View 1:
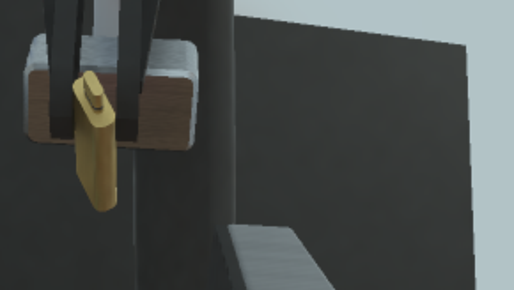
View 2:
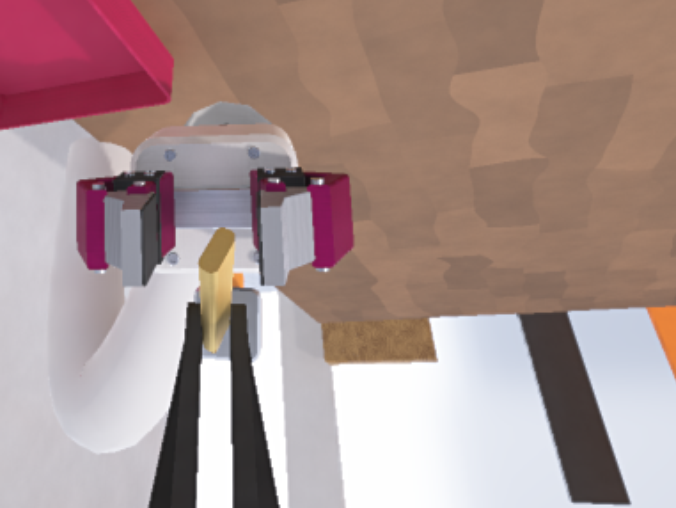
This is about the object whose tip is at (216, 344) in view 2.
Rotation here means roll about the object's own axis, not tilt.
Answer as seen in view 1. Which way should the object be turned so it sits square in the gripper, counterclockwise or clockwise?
clockwise
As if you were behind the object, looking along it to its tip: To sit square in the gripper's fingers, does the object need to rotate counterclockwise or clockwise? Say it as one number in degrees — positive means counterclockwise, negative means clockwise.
28
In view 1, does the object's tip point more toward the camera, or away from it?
toward
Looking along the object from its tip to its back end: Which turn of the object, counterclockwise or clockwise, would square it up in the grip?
clockwise
